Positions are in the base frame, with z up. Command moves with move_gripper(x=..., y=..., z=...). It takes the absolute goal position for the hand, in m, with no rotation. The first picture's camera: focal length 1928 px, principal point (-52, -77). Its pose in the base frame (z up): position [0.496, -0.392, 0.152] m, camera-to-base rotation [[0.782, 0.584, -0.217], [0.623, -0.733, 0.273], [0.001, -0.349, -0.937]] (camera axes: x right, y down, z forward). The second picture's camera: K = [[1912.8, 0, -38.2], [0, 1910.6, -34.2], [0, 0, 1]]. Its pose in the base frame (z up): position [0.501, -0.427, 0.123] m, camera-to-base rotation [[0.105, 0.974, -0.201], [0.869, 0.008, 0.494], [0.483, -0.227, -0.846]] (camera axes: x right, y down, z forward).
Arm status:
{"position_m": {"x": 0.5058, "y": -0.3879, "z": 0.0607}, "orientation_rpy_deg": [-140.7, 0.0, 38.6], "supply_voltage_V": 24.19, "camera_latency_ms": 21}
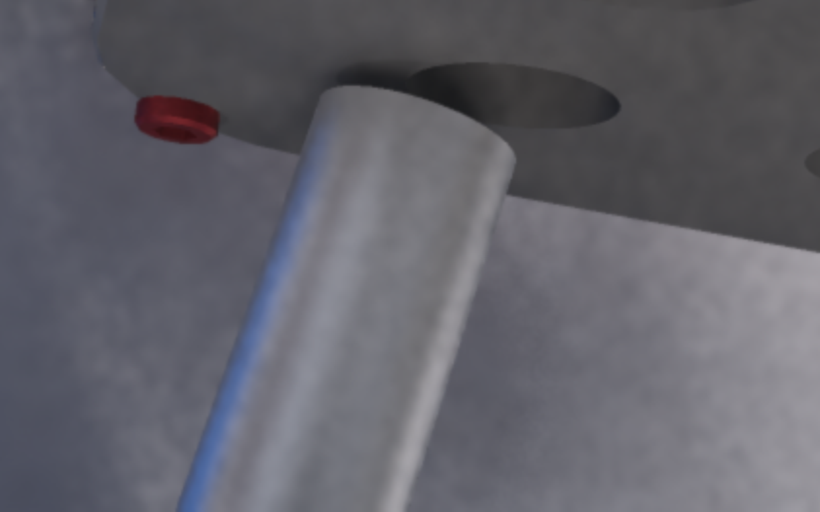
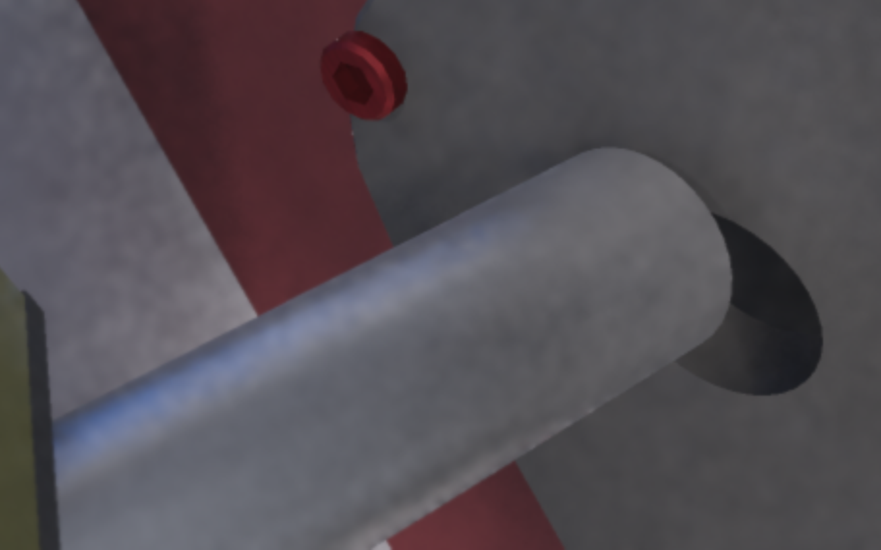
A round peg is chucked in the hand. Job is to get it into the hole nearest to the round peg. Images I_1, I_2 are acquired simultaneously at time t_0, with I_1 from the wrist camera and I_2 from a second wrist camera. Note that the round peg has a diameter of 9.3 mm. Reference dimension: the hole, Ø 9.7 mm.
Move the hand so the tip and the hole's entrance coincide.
move_gripper(x=0.5084, y=-0.3838, z=0.0610)

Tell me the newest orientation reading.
[-140.7, 0.0, 38.6]

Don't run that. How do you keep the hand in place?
move_gripper(x=0.5058, y=-0.3879, z=0.0607)
